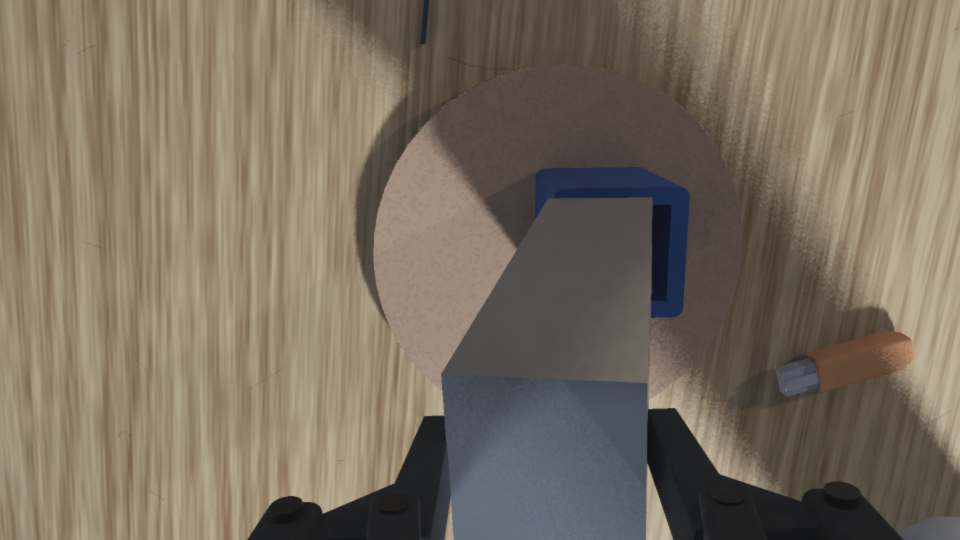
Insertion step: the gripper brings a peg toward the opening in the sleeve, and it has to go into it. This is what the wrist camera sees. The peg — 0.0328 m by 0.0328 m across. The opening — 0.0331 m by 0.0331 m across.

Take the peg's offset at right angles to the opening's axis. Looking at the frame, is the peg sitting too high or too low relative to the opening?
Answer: Too high
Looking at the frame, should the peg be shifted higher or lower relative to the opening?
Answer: Lower
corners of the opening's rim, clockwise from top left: (572, 206), (671, 204), (666, 300), (570, 302)
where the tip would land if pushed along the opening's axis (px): (595, 242)
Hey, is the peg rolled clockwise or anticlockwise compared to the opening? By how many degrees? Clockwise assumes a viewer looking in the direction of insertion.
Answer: anticlockwise, 2°
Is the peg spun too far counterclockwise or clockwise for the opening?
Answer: Counterclockwise
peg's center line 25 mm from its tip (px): (594, 271)
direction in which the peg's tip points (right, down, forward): [0.21, -0.31, 0.93]
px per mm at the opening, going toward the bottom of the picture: 2.9
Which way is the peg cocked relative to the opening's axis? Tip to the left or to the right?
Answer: right
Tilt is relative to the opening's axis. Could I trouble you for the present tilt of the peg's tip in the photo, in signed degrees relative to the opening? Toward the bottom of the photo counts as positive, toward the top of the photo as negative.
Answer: -4°
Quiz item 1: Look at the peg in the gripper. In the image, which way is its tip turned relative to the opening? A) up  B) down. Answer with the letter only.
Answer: A
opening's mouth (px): (620, 254)
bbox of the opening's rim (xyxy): [570, 204, 671, 302]
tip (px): (599, 247)
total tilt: 15°
